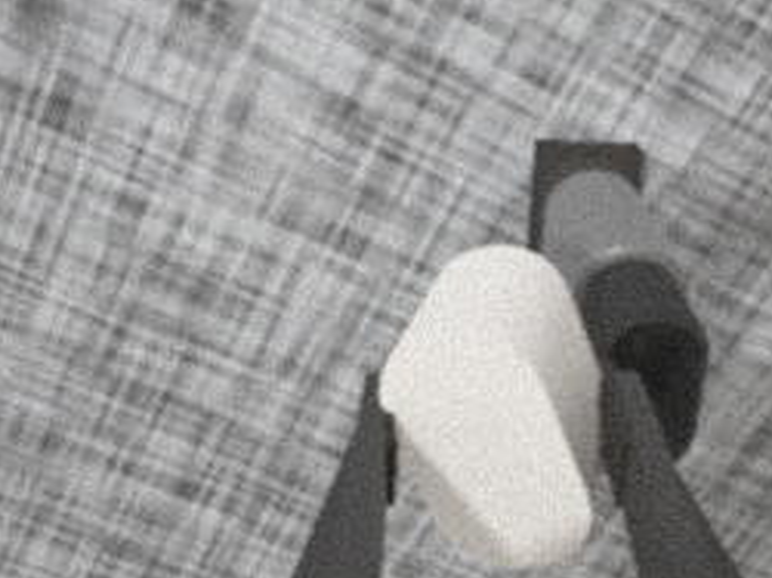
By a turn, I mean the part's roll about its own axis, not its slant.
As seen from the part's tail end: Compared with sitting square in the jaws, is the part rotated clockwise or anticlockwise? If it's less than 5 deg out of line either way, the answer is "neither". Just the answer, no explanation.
Anticlockwise
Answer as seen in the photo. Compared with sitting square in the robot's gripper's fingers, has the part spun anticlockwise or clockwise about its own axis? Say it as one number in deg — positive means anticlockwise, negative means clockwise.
23
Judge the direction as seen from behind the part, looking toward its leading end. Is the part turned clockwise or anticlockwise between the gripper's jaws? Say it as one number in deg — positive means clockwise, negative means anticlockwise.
-23
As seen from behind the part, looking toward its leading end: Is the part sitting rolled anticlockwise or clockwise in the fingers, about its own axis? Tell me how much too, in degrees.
Anticlockwise, 23 deg
